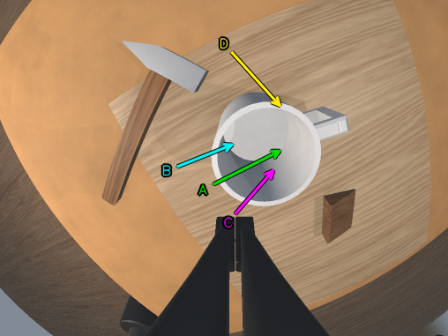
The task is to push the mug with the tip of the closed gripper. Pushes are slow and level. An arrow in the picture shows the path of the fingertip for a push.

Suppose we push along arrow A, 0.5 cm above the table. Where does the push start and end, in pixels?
From (214, 184) to (279, 151)

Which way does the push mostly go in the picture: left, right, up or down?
right

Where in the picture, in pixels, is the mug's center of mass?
(267, 136)

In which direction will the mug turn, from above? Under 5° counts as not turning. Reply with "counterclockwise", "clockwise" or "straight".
counterclockwise
